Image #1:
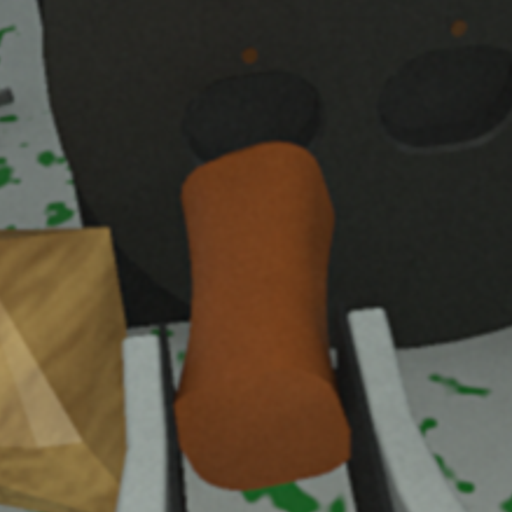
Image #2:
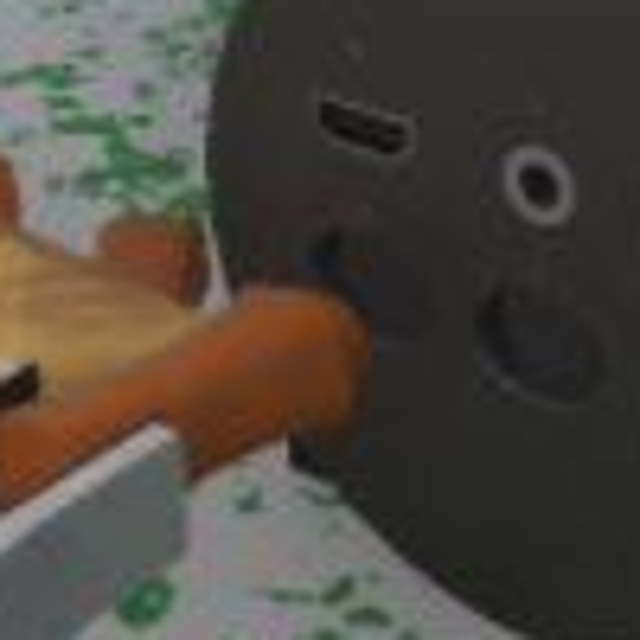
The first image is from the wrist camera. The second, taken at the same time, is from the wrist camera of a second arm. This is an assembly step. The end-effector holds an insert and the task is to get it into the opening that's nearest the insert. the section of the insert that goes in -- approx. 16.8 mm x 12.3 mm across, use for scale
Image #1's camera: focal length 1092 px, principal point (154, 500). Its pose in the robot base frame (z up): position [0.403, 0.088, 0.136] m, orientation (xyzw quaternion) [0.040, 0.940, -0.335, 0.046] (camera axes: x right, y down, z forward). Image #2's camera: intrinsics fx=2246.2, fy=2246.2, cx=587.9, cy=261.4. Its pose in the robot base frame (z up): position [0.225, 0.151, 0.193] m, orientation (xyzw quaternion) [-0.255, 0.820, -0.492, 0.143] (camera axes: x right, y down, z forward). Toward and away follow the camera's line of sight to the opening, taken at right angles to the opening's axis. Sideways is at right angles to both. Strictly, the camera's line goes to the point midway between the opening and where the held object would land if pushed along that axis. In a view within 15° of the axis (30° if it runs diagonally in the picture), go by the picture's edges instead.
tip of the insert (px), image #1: (258, 182)
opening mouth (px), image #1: (253, 127)
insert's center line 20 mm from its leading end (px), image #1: (259, 277)
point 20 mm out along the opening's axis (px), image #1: (269, 212)
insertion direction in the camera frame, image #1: [-0.05, -0.77, 0.63]
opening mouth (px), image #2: (367, 287)
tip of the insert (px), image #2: (327, 335)
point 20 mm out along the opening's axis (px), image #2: (266, 350)
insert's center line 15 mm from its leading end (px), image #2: (241, 381)
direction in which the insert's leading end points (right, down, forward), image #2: [0.64, -0.36, 0.68]
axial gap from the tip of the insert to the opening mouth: 8 mm
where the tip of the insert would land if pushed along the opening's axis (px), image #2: (366, 310)
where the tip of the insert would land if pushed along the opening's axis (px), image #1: (251, 149)
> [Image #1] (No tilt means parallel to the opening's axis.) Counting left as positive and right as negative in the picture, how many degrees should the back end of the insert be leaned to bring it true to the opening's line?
-6°
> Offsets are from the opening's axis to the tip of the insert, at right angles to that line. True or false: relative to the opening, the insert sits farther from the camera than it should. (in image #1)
True
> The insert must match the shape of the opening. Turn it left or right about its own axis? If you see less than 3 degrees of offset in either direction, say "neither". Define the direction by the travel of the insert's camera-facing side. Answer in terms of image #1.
right
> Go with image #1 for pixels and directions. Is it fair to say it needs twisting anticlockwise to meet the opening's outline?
No
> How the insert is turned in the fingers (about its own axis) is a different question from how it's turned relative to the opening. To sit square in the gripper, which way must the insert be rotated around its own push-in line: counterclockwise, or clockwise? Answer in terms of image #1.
It must be rotated clockwise, by 15 degrees.
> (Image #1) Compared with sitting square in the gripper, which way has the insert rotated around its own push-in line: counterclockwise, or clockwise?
It has rotated counterclockwise, by 15 degrees.
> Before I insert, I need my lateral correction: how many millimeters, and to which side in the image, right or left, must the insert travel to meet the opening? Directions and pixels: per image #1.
1 mm, right
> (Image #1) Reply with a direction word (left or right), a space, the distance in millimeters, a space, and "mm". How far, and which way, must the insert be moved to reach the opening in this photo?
right 1 mm
